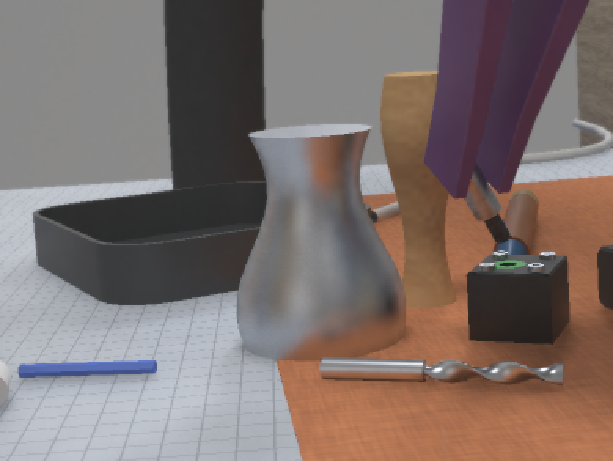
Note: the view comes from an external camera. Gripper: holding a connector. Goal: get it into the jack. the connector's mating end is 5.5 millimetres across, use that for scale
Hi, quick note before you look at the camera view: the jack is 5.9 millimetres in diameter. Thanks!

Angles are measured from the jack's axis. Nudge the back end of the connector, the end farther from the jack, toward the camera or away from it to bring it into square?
Away from it
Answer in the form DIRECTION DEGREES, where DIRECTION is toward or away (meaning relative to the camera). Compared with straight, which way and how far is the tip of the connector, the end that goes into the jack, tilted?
away 16.6
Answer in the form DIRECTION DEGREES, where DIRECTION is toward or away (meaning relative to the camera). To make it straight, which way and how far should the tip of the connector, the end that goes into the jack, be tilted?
toward 16.6
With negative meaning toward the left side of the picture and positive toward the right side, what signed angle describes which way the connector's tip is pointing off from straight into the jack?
+24.3°
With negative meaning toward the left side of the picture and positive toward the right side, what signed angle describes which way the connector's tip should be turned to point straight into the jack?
-24.3°
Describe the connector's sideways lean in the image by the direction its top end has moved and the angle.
Left, 24.3°
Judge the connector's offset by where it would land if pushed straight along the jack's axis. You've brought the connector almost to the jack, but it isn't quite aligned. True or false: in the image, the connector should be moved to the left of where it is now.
False
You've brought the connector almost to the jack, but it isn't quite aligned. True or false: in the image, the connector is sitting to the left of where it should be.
True
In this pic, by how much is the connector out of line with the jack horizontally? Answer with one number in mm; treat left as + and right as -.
+1 mm
